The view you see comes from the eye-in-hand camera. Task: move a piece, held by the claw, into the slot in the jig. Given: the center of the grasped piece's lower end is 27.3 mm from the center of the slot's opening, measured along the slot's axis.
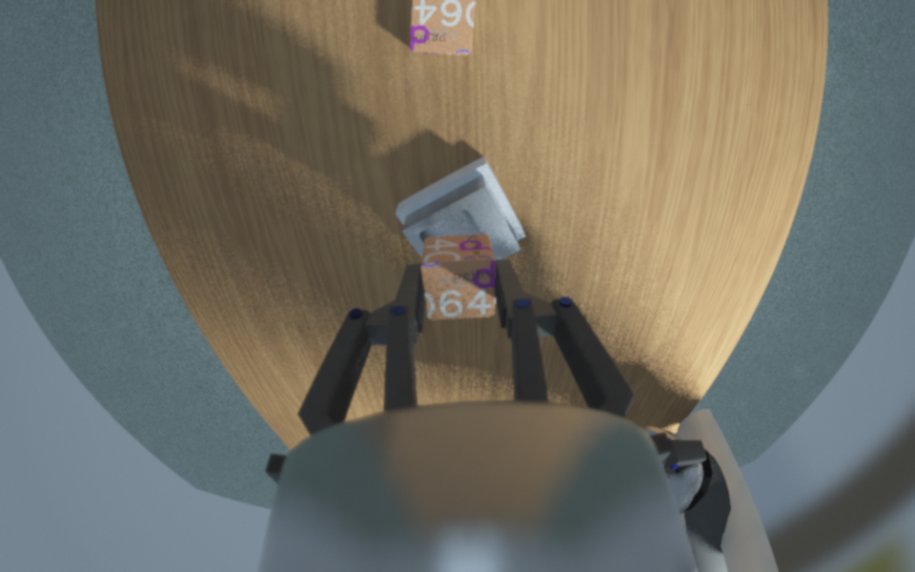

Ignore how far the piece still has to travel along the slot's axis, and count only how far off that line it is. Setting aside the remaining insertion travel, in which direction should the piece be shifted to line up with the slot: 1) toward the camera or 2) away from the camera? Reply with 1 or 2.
2
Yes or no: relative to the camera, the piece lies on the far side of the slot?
No
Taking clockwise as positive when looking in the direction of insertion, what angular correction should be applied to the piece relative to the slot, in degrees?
-27°
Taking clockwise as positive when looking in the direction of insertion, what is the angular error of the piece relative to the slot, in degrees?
27°
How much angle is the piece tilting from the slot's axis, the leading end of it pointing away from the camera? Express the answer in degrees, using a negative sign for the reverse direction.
2
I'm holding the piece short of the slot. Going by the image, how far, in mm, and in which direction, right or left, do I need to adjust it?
1.1 mm, left
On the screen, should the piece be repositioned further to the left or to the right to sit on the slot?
It should be repositioned further to the left.
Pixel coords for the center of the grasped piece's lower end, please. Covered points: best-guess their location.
(458, 263)
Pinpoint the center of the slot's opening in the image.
(455, 242)
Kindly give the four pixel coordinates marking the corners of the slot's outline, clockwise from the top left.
(416, 234), (466, 207), (493, 251), (445, 274)
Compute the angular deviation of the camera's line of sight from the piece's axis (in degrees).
31
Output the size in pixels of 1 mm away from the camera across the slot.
1.7
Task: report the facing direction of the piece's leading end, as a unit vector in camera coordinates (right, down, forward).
[-0.02, -0.57, 0.82]
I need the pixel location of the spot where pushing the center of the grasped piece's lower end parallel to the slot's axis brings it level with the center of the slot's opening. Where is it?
(457, 234)
